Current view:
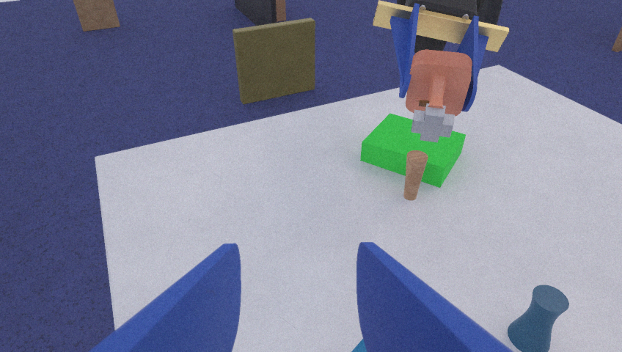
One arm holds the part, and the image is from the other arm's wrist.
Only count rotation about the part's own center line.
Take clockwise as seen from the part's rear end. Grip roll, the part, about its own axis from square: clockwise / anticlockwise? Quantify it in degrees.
11° clockwise
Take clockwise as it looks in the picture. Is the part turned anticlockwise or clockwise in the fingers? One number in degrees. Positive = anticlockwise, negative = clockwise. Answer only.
11
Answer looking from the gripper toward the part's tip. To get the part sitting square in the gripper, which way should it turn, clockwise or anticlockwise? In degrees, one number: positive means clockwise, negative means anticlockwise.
-11
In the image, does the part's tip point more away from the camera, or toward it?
toward
